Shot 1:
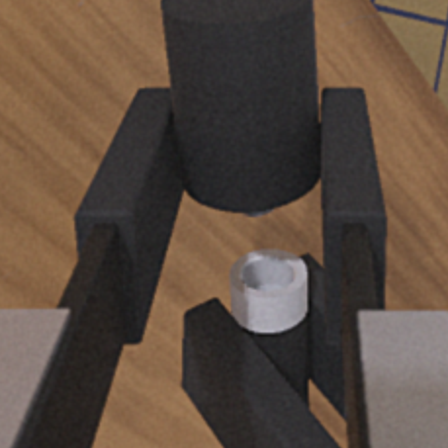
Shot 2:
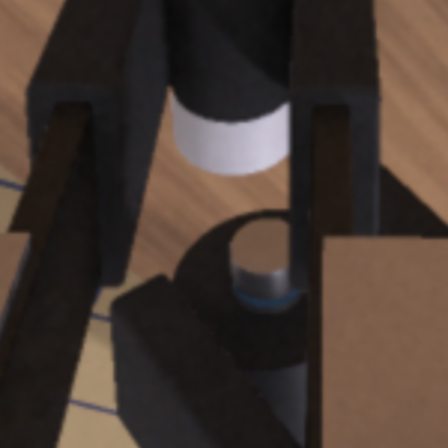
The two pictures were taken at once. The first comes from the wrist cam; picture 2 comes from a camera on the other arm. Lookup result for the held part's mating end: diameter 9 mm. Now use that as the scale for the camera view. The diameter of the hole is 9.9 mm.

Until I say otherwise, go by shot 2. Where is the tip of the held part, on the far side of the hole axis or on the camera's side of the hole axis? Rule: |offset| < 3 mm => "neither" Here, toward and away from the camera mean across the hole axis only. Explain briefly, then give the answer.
Shot 2: tip at (266, 245), hole at (236, 129)
Shot 1: tip at (254, 202), hole at (268, 272)
Let g be the gap along the axis, d the offset away from shot 2's camera, and s the offset to the right in shot 2
s ≈ 3.1 mm
In shot 2 it looks 13.8 mm out along the axis: 0.74 g - 0.68 d + 0.01 s = 13.8
In shot 1 it looks 11.8 mm out along the axis: 0.81 g + 0.52 d - 0.29 s = 11.8
Solving: g = 16.9 mm, d = -1.9 mm
So: neither
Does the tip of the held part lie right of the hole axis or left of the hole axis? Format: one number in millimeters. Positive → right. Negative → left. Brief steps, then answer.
Tip at (266, 245), hole at (236, 129)
Gap along the axis ≈ 17.0 mm
Pushed straight in, it lands at (263, 138)
Its miss has a component of 27.1 px right
Scale that way ≈ 8.62 px/mm
Offset = 27.1 / 8.62 = 3.1 mm
So: 3.1
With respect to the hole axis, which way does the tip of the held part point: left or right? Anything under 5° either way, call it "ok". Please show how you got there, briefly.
Tip at (266, 245)
30 mm back along its center line: (281, 412)
If it were straight, that would be at (269, 410)
The difference has a component of 11.7 px right
At about 7.58 px/mm, that's 11.7 / 7.58 = 1.5 mm
Its rear end leans asin(1.5 / 30) = 3° that way, so its tip points left
So: ok
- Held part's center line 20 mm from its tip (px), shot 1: (246, 101)
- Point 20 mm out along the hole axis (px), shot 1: (264, 177)
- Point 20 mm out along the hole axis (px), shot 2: (240, 253)
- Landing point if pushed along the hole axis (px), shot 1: (258, 283)
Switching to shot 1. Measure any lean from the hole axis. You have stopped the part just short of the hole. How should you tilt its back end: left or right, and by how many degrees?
Right, 2°
